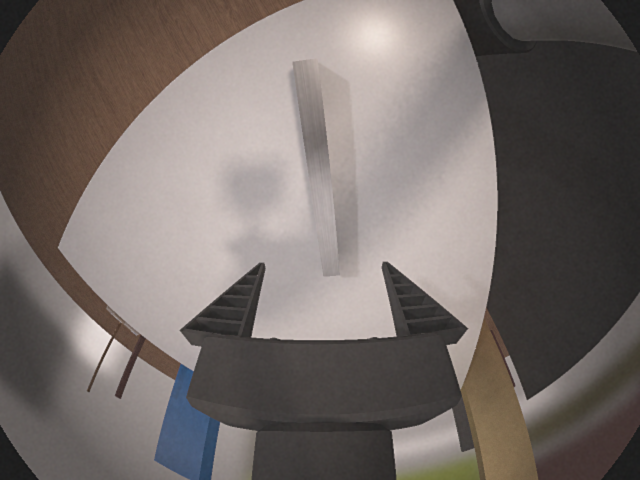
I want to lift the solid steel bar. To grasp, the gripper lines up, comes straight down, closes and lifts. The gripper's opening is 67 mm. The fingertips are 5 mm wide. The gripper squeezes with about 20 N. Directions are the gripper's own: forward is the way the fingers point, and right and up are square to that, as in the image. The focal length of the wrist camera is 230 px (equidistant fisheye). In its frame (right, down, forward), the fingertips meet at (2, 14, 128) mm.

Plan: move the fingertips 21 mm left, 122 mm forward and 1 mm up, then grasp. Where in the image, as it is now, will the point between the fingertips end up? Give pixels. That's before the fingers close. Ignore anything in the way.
(302, 183)

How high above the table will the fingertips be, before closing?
9 mm

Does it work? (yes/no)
yes
